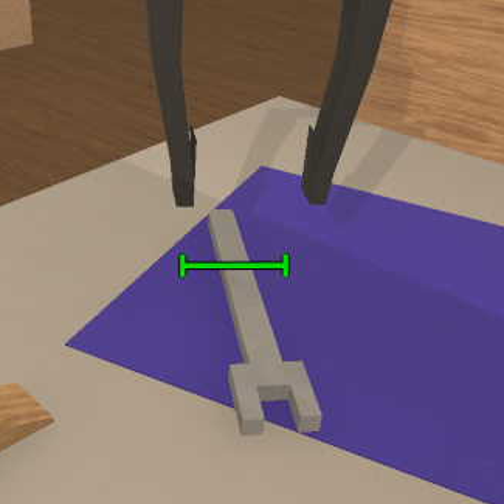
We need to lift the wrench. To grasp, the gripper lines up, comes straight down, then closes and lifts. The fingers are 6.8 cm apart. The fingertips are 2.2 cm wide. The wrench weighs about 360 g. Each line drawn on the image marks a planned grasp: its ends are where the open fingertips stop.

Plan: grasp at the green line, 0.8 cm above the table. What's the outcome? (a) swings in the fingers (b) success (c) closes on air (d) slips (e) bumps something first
b
